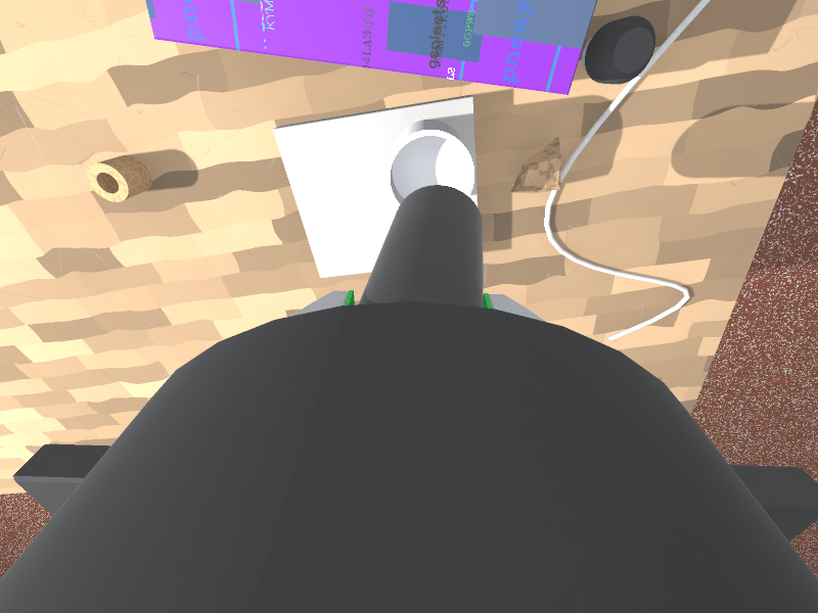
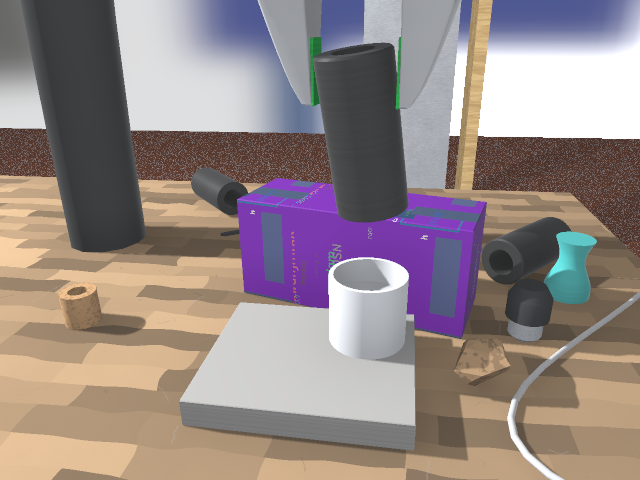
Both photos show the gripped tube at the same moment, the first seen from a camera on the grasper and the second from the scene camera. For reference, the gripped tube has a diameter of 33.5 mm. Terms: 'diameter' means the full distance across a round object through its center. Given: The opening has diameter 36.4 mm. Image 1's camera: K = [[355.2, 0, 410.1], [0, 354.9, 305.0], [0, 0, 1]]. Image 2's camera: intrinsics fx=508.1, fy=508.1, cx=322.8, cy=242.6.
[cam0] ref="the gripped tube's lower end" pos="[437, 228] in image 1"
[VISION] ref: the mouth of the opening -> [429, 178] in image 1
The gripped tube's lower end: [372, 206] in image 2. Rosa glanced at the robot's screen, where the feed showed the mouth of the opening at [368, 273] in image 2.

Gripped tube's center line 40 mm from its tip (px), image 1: [425, 292]
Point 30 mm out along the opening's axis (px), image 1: [430, 198]
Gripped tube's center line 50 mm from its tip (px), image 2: [359, 99]
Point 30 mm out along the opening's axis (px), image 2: [370, 219]
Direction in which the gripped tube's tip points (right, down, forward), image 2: [0.16, 0.88, 0.45]
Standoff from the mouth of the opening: 0.0395 m
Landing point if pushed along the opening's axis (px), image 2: [370, 281]
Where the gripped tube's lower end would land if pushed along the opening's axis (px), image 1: [434, 197]

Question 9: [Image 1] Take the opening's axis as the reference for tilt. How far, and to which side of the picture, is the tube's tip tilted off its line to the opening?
8° to the right

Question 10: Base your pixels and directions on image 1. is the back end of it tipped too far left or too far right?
left

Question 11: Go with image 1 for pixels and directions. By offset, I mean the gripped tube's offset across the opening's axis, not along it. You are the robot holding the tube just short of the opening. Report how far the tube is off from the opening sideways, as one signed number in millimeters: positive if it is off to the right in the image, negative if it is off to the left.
+1.9 mm

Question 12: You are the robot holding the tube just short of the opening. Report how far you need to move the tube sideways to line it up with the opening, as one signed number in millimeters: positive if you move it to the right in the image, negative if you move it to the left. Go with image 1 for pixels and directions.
-1.9 mm

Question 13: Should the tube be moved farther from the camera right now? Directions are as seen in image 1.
No

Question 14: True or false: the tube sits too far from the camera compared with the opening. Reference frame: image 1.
True

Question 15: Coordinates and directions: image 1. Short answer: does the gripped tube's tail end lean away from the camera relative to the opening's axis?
Yes

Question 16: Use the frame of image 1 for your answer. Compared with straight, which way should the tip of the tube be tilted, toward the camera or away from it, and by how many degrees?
Away from the camera, 6°
